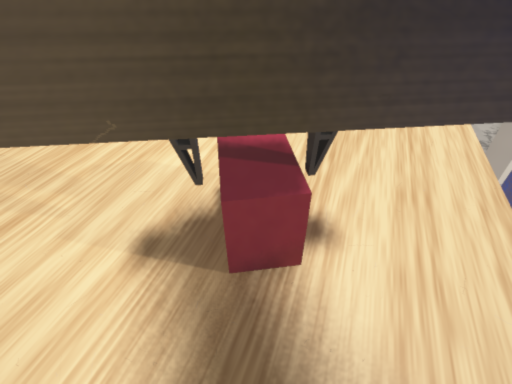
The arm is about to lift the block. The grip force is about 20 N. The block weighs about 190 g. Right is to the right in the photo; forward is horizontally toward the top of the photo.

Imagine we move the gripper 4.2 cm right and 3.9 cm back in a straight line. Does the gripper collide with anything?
Yes.
